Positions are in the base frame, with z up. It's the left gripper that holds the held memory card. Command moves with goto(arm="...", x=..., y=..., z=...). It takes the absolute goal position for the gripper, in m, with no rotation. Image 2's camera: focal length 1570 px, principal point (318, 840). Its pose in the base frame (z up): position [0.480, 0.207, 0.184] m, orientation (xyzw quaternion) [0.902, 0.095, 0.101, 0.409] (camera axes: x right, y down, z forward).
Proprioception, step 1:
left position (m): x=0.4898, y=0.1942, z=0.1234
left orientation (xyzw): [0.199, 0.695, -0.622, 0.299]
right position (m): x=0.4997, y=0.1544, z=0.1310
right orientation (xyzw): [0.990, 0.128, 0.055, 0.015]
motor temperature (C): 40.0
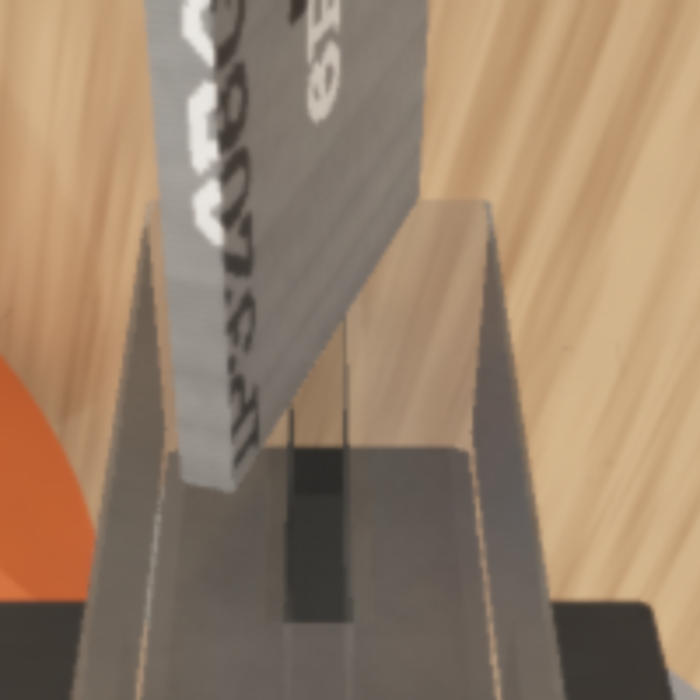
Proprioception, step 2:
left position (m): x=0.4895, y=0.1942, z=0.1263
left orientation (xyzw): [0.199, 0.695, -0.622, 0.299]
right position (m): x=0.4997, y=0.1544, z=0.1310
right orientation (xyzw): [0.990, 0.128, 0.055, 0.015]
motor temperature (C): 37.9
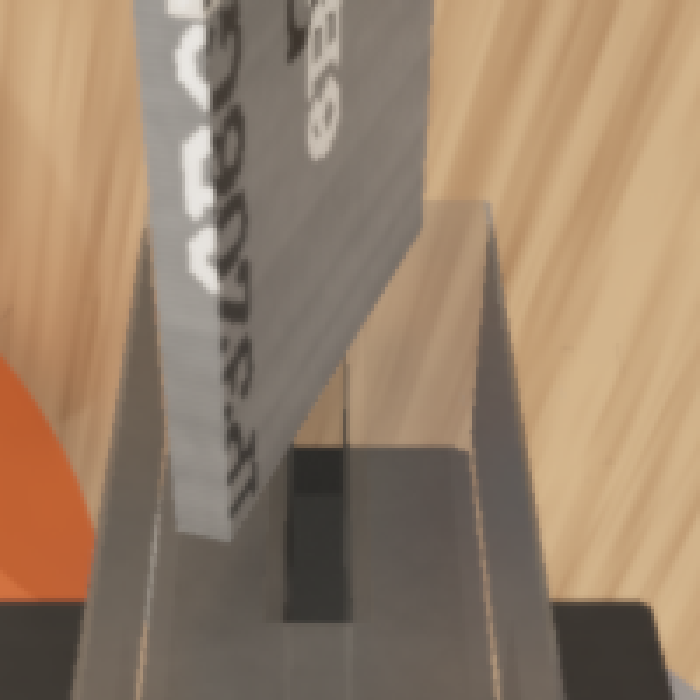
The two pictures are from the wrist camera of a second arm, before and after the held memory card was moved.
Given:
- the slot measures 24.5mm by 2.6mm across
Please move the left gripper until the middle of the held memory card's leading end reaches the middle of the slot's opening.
goto(arm="left", x=0.4903, y=0.1918, z=0.1264)
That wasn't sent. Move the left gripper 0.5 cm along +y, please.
goto(arm="left", x=0.4895, y=0.1992, z=0.1263)
